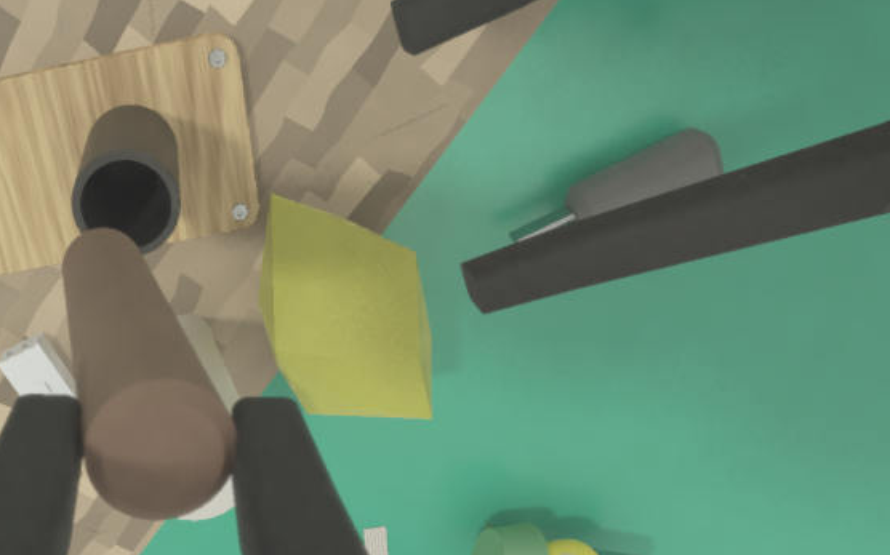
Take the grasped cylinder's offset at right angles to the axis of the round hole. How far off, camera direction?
8.2 mm too far from the camera.
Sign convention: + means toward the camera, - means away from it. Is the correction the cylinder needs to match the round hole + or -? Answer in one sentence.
The correction is +.
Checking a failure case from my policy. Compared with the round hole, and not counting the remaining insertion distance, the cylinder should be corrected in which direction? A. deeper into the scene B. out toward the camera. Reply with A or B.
B
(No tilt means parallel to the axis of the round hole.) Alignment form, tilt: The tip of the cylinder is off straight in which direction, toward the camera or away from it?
The tip is off straight by 11° away from the camera.
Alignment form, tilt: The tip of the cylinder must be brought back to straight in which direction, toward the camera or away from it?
The tip must be brought back 11° toward the camera.
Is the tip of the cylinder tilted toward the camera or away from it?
away
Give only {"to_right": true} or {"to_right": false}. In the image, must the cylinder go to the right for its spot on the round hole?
{"to_right": true}
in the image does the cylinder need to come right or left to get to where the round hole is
right
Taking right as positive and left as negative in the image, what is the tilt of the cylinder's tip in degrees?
-6°
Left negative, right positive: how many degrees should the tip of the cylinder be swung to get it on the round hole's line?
6°
